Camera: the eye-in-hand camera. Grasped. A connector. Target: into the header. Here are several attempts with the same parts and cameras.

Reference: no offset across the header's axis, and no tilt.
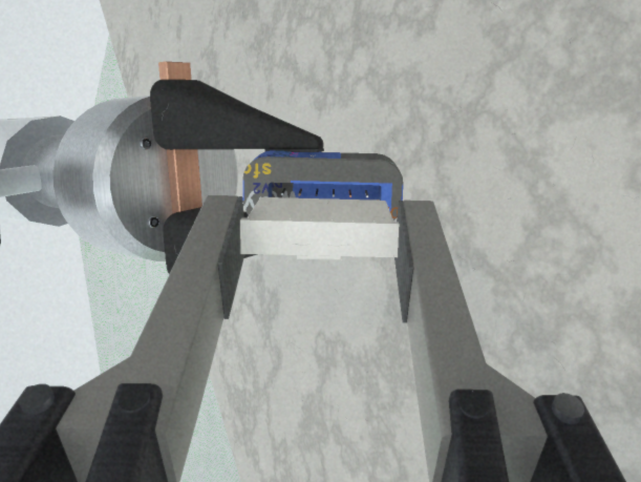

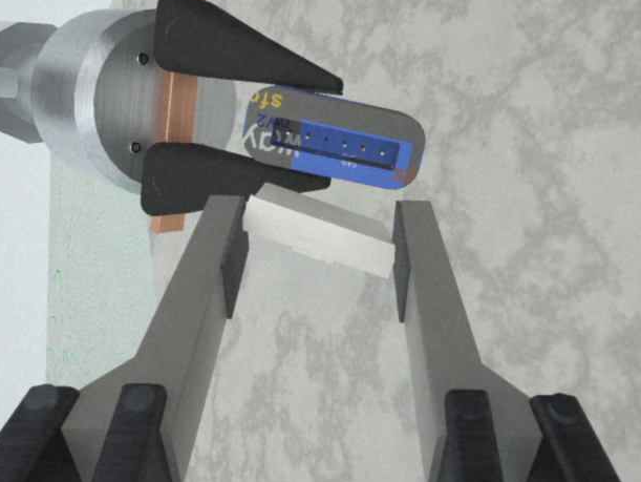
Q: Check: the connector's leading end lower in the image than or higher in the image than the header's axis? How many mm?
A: 21 mm lower

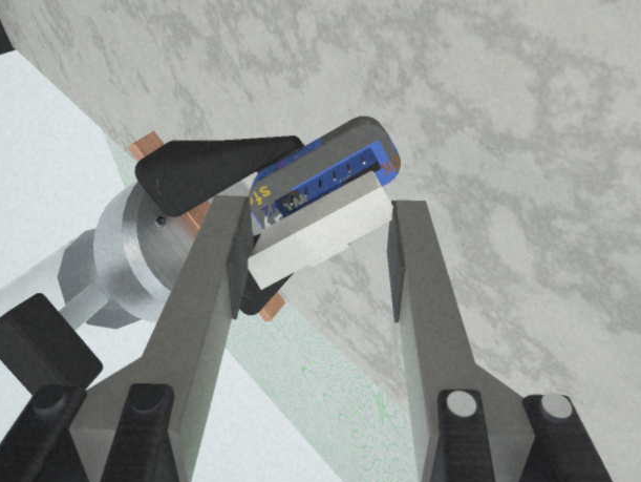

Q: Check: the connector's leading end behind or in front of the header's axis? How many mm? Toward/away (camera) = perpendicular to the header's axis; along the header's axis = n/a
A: 1 mm behind

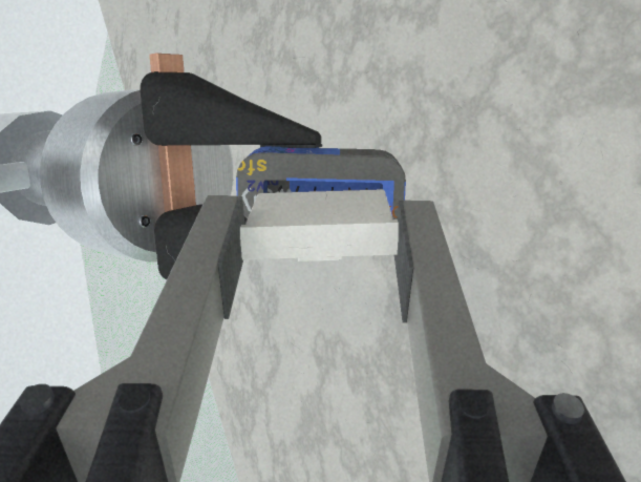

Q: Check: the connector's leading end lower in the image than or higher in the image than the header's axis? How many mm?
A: 0 mm

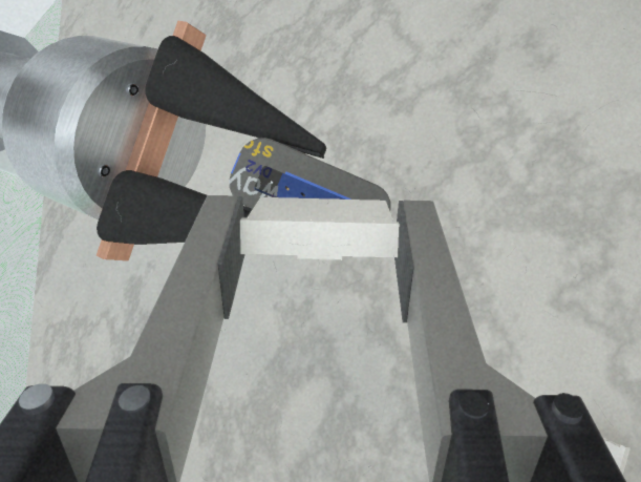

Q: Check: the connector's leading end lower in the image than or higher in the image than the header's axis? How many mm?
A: 2 mm lower
